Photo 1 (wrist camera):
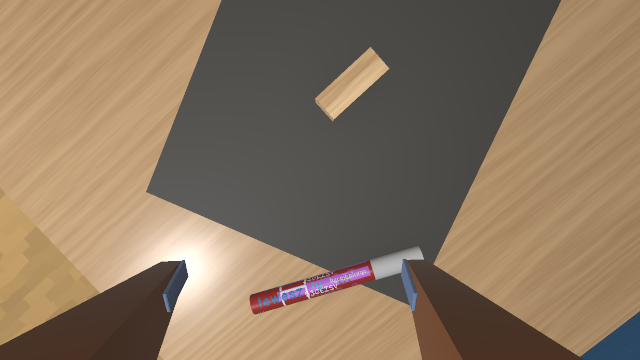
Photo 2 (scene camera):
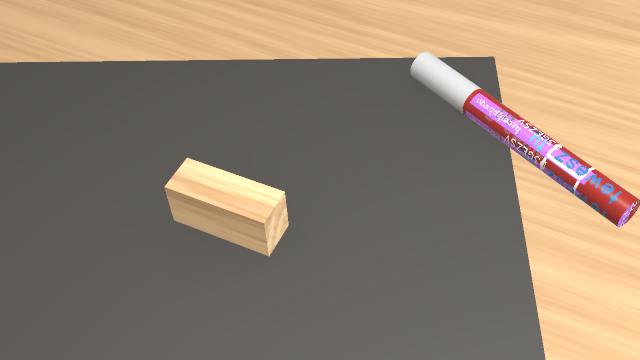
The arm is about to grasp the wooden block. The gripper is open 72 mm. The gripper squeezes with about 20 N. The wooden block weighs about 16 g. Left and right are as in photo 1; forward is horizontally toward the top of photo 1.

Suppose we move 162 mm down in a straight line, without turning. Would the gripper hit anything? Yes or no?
No
